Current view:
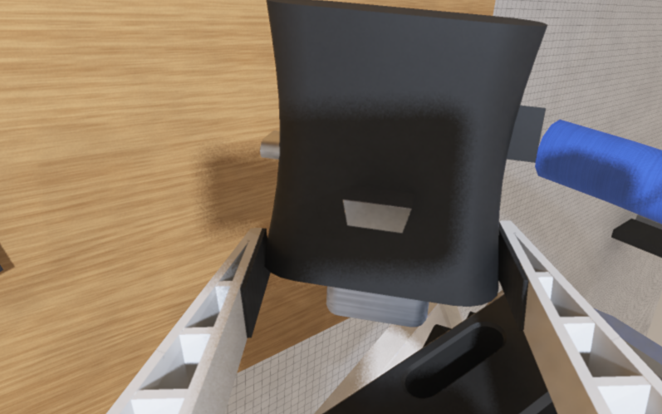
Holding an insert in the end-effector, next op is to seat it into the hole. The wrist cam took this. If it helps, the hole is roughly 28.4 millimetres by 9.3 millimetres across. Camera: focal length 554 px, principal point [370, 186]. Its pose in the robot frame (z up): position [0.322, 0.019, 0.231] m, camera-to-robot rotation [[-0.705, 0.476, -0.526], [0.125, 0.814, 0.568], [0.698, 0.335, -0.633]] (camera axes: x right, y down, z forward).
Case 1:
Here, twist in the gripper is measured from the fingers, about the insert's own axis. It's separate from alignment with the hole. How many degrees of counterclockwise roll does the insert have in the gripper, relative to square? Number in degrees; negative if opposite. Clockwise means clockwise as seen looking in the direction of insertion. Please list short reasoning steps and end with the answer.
Across its tip, its midline runs from [329, 306] to [423, 321]
Square in the fingers, that would run from [328, 310] to [423, 316]
So it's rolled about 10° clockwise
=> -10
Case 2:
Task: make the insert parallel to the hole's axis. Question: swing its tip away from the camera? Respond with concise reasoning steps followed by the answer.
If it were straight, the insert would be seen about 48° from end-on
It's seen about 56° from end-on
Its tail end leans 56 - 48 = 8° away from the camera, so its tip points towards the camera
=> Yes
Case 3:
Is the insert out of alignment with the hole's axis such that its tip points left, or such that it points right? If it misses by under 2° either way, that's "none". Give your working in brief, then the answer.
Tip at [375, 313]
50 mm back along its center line: [394, 125]
If it were straight, that would be at [330, 142]
The difference has a component of 65.5 px right
At about 4.54 px/mm, that's 65.5 / 4.54 = 14.4 mm
Its tail end leans asin(14.4 / 50) = 17° that way, so its tip points left
=> Left
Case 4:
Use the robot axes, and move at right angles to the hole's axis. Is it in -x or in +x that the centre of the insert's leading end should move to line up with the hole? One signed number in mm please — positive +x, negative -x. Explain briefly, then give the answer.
Move right ≈ 16.9 mm, along [-0.78, -0.07, 0.62]
Move away from the camera ≈ -13.4 mm, along [-0.62, 0.08, -0.78]
x: 16.9 × -0.78 + -13.4 × -0.62 = -4.9 mm
=> -4.9
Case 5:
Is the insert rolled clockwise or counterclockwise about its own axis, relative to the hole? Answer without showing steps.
Clockwise
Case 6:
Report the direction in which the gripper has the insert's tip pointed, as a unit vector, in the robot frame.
[0.31, 0.95, 0.03]
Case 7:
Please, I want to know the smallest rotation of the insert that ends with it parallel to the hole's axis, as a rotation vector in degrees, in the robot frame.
[4, -2, 18]
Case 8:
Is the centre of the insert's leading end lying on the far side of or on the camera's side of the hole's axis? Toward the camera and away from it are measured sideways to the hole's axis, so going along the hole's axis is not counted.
Far side
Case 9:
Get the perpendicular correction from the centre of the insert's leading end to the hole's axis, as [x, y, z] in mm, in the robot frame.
[-4.9, -2.2, 20.8]
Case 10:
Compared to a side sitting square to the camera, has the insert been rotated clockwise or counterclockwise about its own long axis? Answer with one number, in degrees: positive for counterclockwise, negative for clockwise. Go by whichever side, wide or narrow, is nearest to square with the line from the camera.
-5
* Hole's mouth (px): [454, 358]
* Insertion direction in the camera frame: [0.20, 0.84, 0.50]
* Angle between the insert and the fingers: 92°
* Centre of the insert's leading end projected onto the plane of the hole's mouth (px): [381, 333]
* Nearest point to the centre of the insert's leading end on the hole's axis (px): [451, 337]
